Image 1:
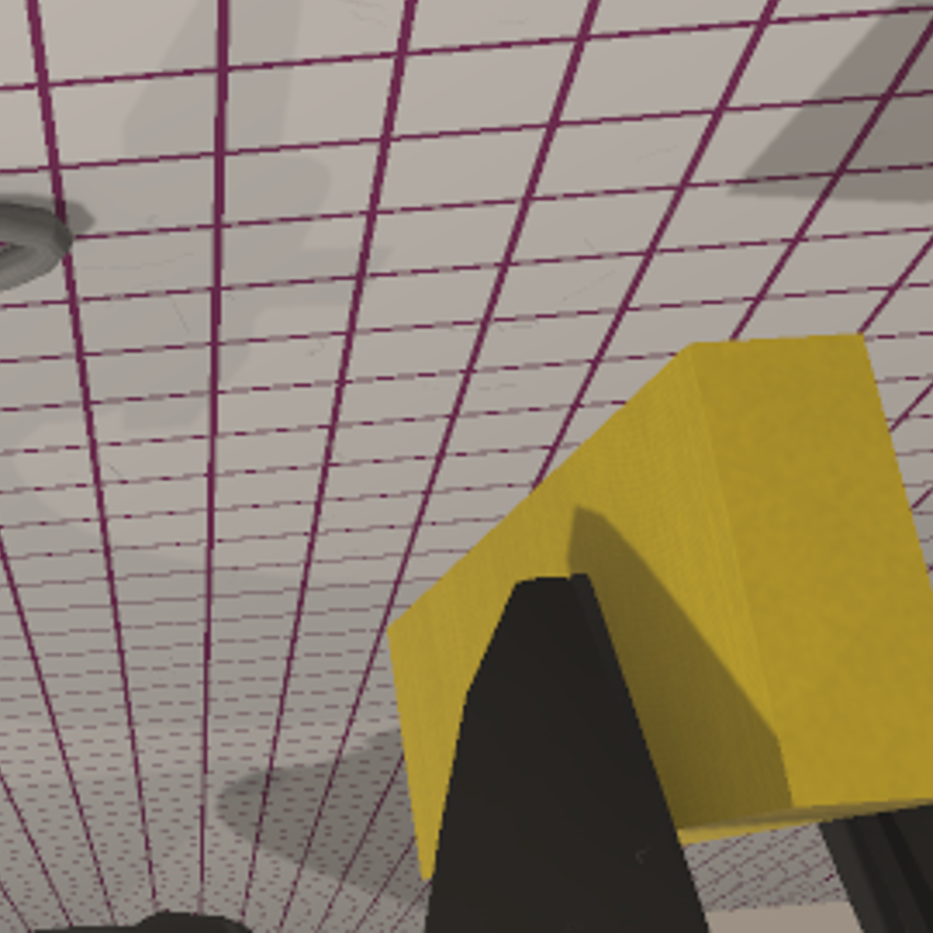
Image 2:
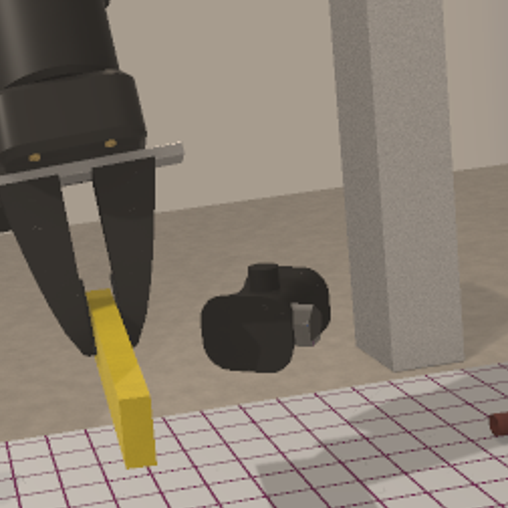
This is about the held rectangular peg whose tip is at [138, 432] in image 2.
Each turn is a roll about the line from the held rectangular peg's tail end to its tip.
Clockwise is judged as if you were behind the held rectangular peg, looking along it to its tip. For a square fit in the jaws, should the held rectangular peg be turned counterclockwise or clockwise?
Clockwise
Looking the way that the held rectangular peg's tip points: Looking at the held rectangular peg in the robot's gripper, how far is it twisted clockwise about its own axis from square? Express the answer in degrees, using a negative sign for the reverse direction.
-4
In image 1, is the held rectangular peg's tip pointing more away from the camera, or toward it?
Away
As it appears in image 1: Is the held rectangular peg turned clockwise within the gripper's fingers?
No
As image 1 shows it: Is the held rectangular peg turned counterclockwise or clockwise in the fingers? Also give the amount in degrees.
Counterclockwise, 4°
